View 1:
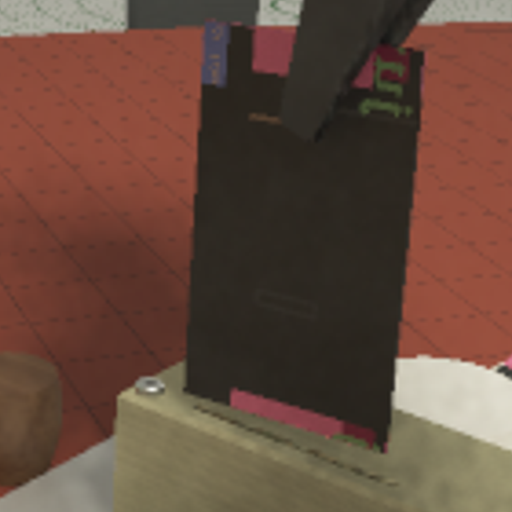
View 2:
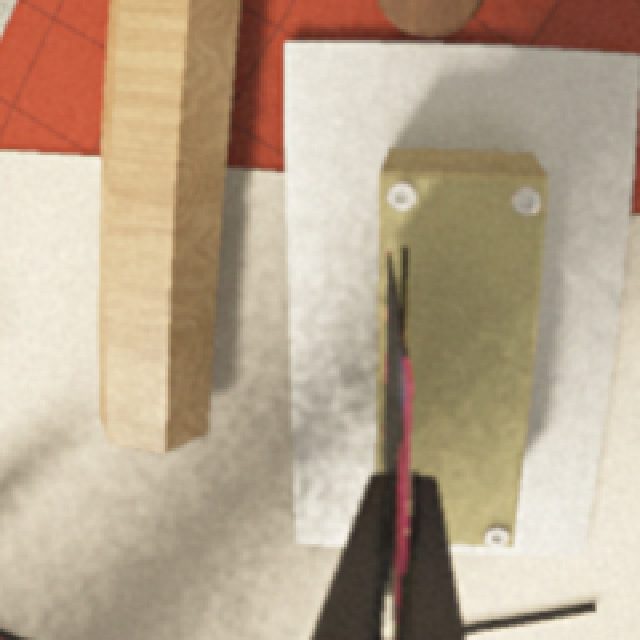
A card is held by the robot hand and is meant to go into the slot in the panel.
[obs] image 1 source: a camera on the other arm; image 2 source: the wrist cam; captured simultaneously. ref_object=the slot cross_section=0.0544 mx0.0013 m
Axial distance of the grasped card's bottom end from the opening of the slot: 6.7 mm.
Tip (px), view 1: (281, 422)
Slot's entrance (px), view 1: (291, 444)
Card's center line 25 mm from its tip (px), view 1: (290, 314)
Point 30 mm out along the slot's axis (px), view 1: (303, 323)
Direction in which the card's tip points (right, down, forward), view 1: [-0.05, 0.94, 0.34]
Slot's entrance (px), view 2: (402, 351)
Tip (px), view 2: (386, 358)
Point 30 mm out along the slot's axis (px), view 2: (395, 405)
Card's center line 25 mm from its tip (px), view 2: (389, 396)
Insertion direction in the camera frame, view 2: [0.11, -0.36, 0.93]
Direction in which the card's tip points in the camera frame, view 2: [0.01, -0.29, 0.96]
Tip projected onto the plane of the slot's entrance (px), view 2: (388, 347)
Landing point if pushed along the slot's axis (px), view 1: (279, 448)
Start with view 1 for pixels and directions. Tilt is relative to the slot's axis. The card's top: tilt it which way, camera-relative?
Toward the camera.
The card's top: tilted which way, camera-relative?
Away from the camera.
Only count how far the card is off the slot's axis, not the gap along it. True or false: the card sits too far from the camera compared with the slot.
False
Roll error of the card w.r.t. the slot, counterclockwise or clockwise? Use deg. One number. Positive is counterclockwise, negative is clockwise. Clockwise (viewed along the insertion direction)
0
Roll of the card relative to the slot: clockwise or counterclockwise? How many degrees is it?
0°
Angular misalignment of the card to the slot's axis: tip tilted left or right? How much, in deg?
Right, 1°
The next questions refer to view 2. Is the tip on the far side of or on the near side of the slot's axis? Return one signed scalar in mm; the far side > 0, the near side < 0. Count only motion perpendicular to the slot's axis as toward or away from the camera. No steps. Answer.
-0.6
